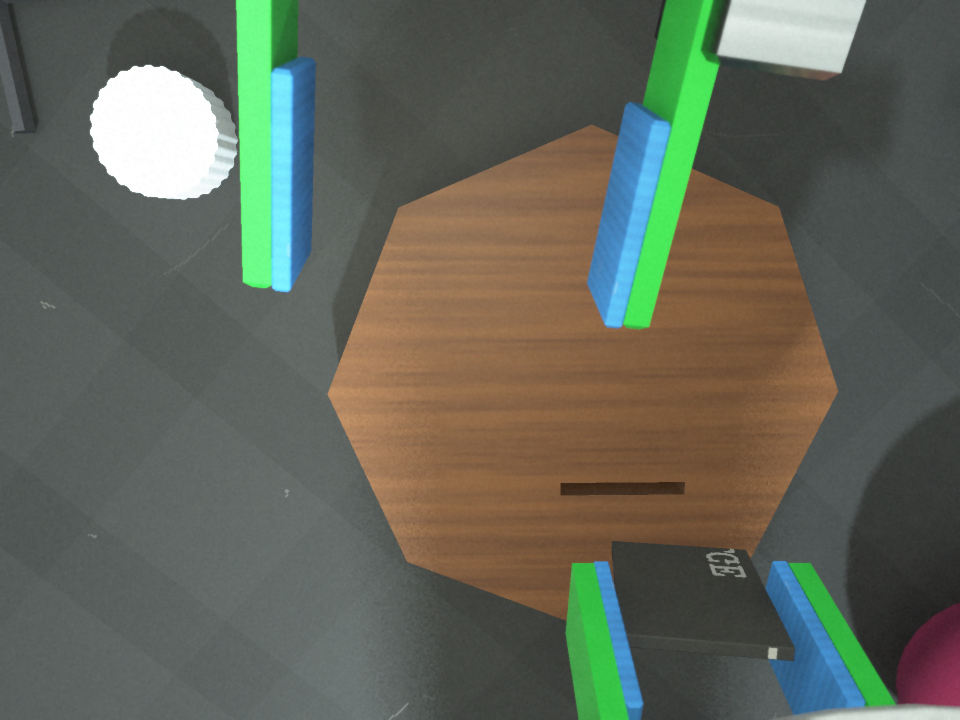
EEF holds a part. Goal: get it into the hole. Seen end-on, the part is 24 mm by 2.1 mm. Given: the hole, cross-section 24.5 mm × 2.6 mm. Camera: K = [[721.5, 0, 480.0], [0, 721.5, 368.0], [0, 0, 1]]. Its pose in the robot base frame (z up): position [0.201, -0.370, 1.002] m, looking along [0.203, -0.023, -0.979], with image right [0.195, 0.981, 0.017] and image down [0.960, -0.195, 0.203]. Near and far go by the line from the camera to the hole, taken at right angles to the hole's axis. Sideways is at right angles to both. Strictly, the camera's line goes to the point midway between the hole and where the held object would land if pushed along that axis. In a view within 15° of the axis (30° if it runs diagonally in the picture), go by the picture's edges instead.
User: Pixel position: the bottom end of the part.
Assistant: (677, 550)

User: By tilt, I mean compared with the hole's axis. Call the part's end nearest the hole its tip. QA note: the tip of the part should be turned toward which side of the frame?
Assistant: Left

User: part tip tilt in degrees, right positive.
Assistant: 7

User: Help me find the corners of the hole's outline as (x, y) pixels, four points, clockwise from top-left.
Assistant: (560, 483), (685, 482), (684, 494), (560, 495)

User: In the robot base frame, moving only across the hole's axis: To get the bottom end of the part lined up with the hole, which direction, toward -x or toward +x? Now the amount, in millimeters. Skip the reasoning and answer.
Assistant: 9.4 mm -x

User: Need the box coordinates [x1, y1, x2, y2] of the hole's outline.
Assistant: [560, 482, 685, 495]

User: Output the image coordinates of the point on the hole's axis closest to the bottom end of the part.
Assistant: (634, 509)

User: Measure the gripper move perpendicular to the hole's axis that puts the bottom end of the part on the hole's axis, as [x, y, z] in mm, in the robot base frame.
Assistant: [-9.4, -6.6, 0.0]

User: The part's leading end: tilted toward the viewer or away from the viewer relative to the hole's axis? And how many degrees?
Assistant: 5 deg away

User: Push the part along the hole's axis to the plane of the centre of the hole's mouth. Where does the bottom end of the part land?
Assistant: (662, 526)

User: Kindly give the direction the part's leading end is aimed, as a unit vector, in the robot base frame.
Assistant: [0.04, 0.15, -0.99]

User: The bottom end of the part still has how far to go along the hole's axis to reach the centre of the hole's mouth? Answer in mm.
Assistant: 10.5 mm

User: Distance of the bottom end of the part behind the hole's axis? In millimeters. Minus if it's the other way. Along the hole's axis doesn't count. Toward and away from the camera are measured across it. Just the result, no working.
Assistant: +11.1

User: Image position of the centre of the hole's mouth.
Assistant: (622, 488)

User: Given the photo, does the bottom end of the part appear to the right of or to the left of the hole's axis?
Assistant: Right

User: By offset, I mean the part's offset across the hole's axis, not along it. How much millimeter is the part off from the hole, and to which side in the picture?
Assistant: 2.9 mm to the right

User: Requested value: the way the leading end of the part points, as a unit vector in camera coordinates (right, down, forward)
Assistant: [0.14, -0.19, 0.97]

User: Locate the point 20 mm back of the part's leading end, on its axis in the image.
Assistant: (693, 604)
